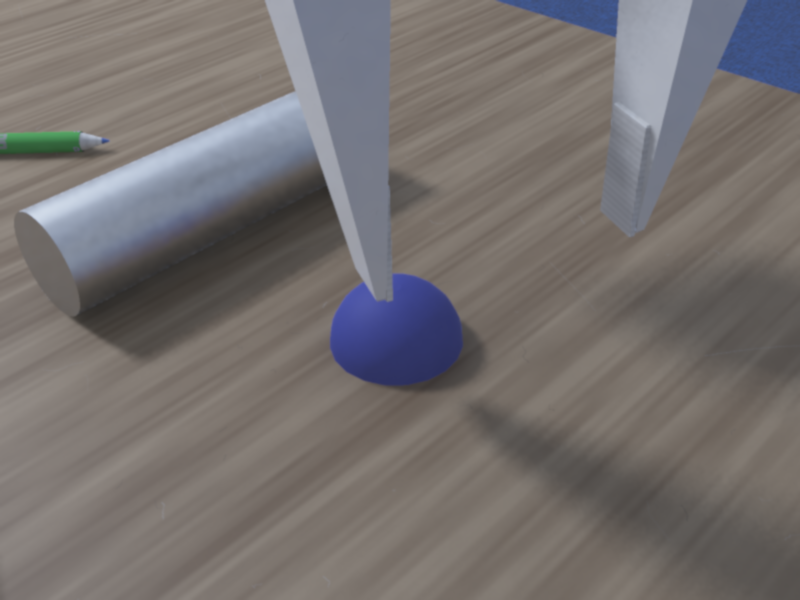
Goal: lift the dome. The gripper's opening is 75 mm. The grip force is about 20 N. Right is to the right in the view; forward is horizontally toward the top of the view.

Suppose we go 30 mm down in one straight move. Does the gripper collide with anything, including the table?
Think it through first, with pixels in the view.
Path of the gripper's tip: [502, 253] to [498, 333]
Height above the table: 33 mm to 3 mm
After 16 mm, a finger hits the dome at [373, 313].
Answer: Yes.
